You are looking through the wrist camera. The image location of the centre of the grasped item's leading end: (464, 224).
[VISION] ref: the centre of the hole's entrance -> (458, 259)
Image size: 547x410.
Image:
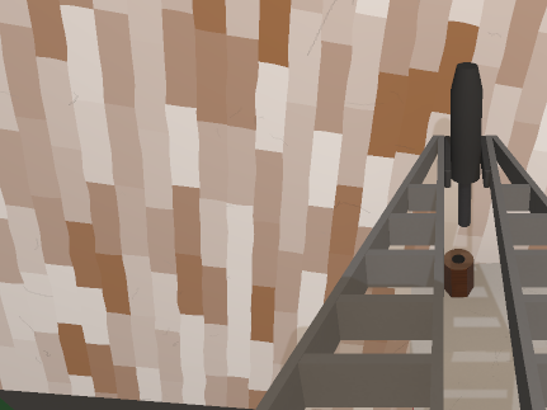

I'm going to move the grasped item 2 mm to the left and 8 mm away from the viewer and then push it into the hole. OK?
Yes. It's already straight, so go ahead.

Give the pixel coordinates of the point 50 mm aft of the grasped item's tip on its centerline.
(467, 76)

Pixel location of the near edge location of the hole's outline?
(458, 263)

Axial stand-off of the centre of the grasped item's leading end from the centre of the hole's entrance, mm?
21 mm

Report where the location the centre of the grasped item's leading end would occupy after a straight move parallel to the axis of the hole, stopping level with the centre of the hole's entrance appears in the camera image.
(464, 274)
